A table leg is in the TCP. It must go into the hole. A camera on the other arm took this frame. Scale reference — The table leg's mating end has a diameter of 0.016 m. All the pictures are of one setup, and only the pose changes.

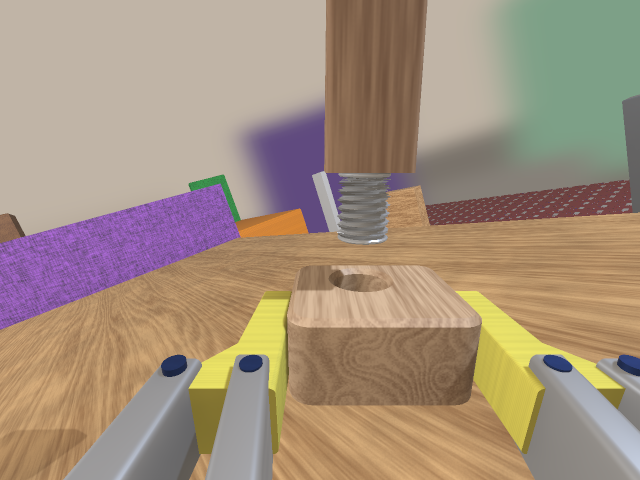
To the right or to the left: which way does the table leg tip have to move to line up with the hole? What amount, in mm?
0 mm

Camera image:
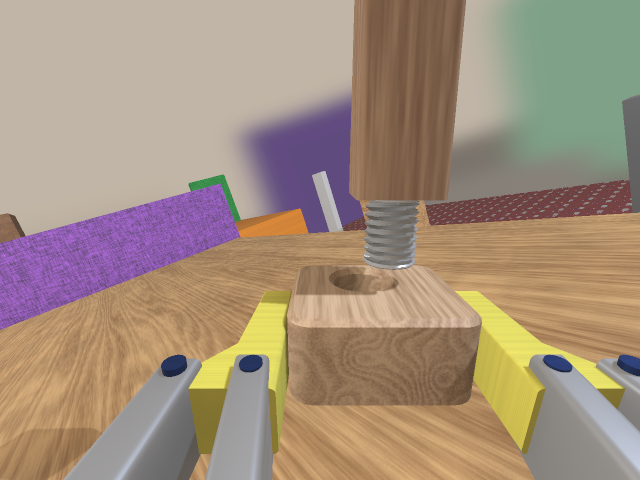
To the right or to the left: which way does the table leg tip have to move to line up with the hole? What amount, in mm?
8 mm left
